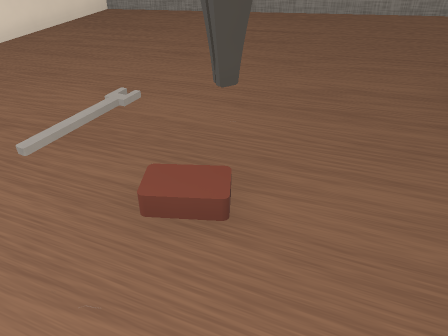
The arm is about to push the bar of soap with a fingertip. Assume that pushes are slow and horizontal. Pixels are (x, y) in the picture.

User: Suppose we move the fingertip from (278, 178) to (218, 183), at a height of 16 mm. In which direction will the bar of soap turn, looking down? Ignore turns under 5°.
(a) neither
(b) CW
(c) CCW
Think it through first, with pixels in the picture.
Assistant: In the picture, it goes mostly left.
The center of mass is at (186, 190).
The push's line passes through the center of mass.
Pushing left, through the center of mass, slides it with almost no turn.
Answer: a
